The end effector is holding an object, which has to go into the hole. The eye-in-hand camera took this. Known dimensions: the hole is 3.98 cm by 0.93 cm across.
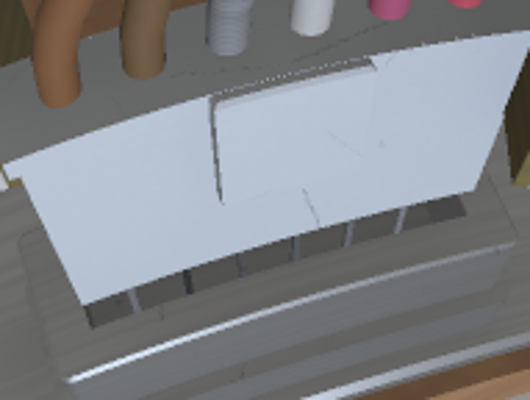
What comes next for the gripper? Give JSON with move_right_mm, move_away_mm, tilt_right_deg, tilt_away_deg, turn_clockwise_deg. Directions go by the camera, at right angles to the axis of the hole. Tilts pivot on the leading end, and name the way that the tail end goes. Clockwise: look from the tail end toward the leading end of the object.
{"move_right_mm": 0.0, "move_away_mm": 0.3, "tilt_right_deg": 0, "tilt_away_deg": -1, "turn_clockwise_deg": 0}
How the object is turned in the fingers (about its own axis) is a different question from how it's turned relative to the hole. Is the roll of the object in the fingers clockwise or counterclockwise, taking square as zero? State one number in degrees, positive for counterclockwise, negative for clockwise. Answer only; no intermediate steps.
20
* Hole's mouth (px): [268, 226]
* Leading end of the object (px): [268, 204]
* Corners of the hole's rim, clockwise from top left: [65, 253], [432, 145], [468, 215], [90, 329]
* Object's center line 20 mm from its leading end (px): [268, 73]
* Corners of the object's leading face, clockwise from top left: [59, 235], [438, 125], [473, 191], [83, 307]
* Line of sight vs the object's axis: 32 degrees
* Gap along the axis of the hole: 5 mm
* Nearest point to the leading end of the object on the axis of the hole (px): [268, 202]
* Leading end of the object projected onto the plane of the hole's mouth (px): [268, 229]
